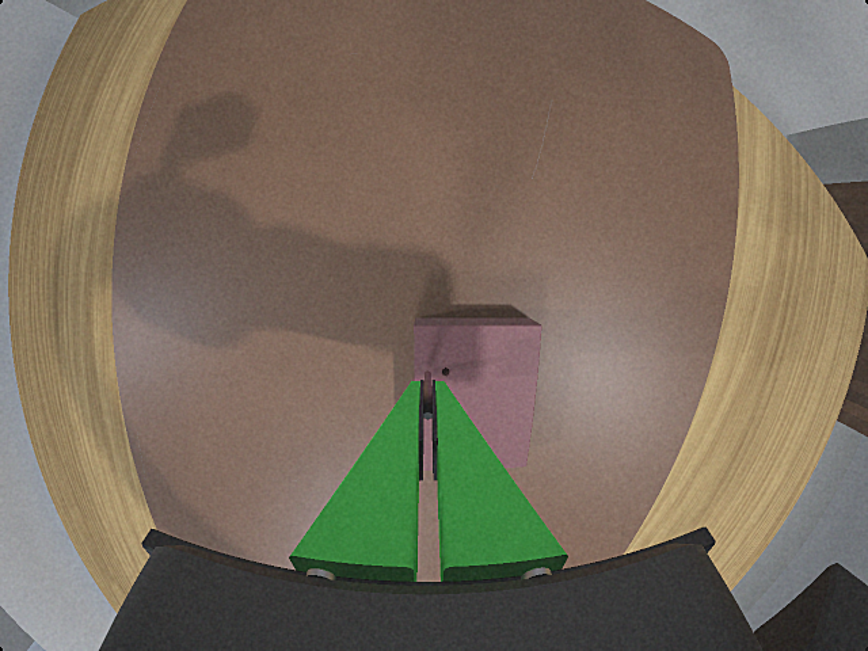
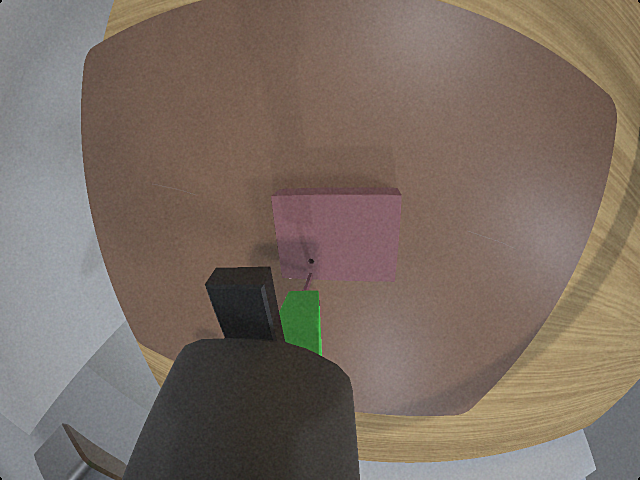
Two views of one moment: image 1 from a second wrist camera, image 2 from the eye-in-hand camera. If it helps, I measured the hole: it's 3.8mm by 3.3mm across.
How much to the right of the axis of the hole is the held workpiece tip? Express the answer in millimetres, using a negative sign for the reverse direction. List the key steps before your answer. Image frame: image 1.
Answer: Tip at (427, 374), hole at (446, 371)
Gap along the axis ≈ 2.8 mm
Pushed straight in, it lands at (427, 372)
Its miss has a component of 18.2 px left
Scale that way ≈ 2.31 px/mm
Offset = 18.2 / 2.31 = 7.9 mm
Final answer: -7.9
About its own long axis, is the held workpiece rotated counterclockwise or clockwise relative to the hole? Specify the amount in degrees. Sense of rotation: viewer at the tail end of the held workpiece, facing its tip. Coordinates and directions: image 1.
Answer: Can't tell exactly from this view: probably between 8° clockwise and 36° counterclockwise. A closer look or another angle would help.
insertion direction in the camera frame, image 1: [-0.02, -0.19, 0.98]
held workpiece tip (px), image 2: (311, 274)
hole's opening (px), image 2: (310, 261)
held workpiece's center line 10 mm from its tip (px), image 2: (307, 283)
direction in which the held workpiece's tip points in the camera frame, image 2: [0.16, -0.42, 0.89]
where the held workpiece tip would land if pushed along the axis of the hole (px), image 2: (311, 272)
